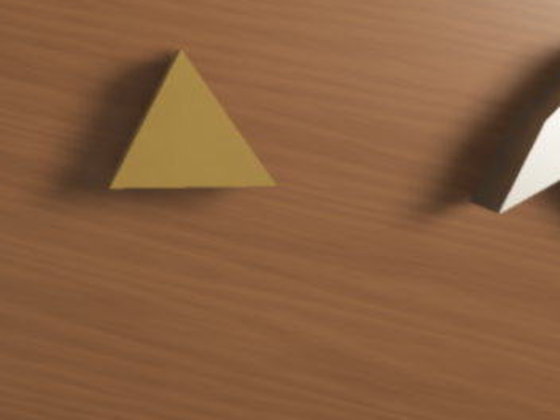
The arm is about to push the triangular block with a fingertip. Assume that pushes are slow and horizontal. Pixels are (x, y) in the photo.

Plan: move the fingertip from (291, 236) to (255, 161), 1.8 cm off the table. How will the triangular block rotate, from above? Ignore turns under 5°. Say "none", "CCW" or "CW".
CCW
